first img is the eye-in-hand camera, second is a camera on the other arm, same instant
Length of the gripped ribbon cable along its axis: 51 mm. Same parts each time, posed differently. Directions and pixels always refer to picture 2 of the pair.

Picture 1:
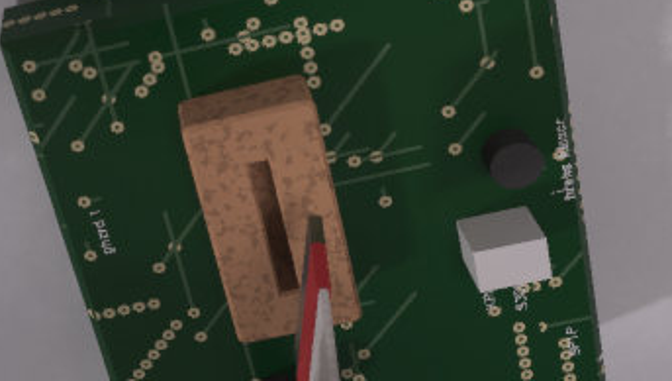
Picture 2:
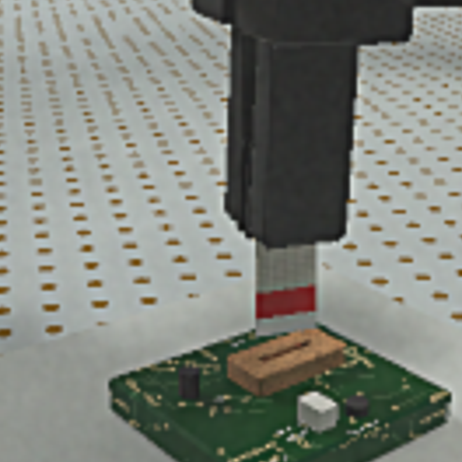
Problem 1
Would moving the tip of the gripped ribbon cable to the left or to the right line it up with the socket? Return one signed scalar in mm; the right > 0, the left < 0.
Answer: 0.3
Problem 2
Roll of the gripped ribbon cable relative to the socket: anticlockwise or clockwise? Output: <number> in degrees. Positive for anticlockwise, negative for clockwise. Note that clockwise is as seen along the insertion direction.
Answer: -16.3
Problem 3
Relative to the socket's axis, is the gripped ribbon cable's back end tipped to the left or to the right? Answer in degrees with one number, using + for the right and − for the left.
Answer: -2.1
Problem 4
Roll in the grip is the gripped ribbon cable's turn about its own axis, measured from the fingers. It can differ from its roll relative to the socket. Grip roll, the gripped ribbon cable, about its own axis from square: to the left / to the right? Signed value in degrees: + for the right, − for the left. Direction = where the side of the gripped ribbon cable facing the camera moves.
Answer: -0.1
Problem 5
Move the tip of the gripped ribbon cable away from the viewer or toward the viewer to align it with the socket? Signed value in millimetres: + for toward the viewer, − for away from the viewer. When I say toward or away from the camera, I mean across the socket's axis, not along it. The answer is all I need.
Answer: -2.4
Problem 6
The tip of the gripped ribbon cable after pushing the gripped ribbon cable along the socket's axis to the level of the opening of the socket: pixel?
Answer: (285, 355)
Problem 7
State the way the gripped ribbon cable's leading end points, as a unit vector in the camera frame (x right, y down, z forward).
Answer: [0.01, 0.98, 0.19]

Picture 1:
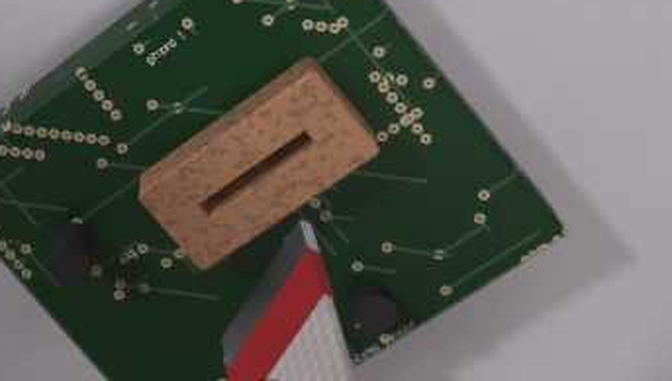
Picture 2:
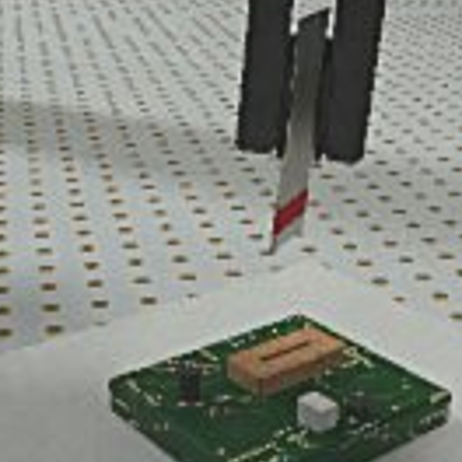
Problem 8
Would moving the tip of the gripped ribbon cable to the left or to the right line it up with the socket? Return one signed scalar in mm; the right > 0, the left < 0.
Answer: 1.0
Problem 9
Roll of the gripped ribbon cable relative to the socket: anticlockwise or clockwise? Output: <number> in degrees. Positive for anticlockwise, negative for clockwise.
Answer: 23.6
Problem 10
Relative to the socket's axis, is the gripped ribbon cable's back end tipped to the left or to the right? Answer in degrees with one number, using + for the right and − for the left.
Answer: 4.7
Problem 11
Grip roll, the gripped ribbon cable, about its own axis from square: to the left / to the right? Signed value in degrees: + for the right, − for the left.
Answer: -24.9
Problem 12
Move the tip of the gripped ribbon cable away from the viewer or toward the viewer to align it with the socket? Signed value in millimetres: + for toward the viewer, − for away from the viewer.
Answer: 2.5
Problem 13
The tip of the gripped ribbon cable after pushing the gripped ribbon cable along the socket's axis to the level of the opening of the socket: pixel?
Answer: (283, 345)
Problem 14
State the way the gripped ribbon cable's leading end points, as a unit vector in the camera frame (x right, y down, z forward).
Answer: [-0.09, 0.91, 0.41]

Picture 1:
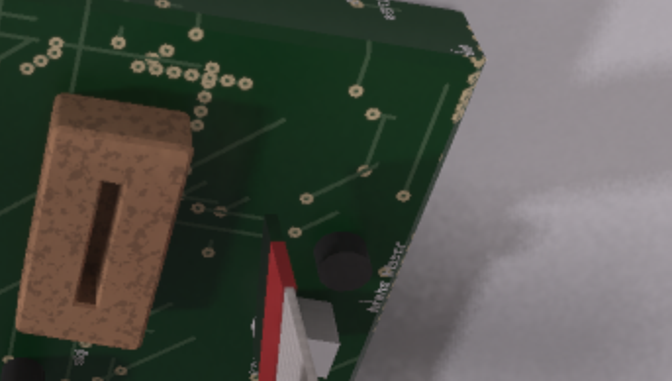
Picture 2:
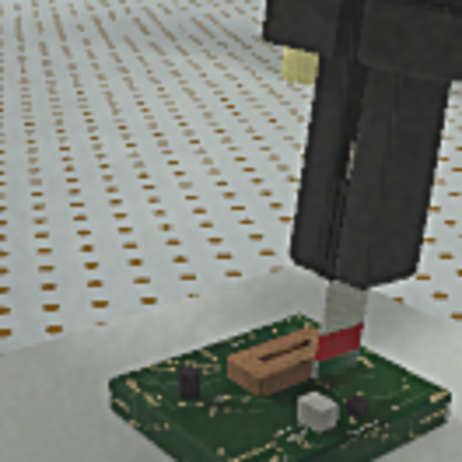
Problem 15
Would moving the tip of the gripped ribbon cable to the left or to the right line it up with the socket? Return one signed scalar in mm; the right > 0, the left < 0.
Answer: -10.6
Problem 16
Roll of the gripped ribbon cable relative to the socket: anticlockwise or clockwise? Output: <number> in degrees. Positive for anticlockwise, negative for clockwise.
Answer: 8.2
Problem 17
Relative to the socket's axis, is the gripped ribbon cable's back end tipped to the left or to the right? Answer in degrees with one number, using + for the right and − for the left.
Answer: 6.5
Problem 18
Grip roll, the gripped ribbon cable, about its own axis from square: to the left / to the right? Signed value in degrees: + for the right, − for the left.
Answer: 0.0
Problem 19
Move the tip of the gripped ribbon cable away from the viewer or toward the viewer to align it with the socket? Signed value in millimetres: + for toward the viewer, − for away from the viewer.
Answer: -10.9
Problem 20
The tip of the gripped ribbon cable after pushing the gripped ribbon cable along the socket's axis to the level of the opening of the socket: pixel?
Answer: (334, 376)
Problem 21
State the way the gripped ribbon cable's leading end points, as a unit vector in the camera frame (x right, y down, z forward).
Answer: [-0.14, 0.97, 0.22]

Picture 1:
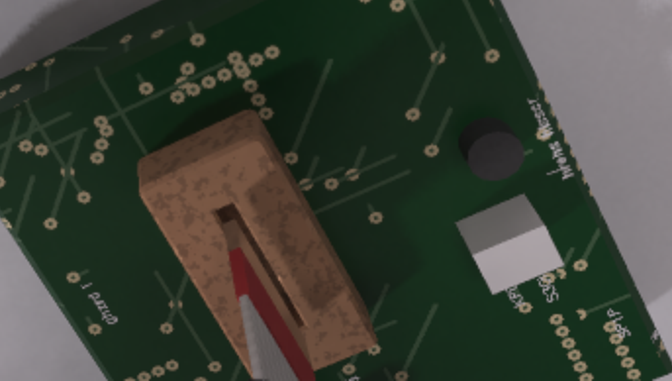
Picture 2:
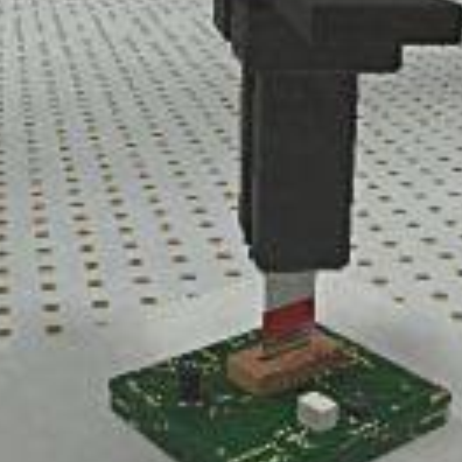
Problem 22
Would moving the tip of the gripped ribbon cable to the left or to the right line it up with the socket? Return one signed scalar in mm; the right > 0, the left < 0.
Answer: -0.2
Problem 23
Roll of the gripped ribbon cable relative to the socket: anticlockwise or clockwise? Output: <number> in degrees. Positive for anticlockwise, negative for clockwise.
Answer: 0.0
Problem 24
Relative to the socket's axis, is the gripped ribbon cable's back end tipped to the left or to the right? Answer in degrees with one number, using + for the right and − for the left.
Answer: -0.2
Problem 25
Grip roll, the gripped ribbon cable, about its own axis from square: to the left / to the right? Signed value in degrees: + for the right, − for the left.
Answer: 30.1
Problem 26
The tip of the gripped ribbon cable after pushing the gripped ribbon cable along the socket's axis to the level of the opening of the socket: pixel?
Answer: (288, 350)
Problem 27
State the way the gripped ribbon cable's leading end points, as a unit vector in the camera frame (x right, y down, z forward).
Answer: [-0.01, 0.95, 0.32]
